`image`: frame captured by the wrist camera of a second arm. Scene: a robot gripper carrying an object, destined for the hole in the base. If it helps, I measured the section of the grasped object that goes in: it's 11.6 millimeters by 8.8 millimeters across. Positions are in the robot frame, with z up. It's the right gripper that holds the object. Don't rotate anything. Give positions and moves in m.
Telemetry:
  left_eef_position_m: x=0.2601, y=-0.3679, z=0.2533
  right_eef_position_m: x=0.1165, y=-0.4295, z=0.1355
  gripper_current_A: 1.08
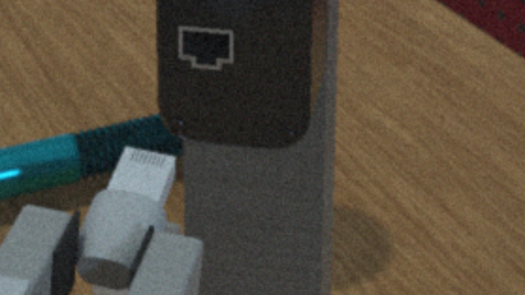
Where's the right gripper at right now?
x=0.1165, y=-0.4295, z=0.1355
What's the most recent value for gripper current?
1.08 A
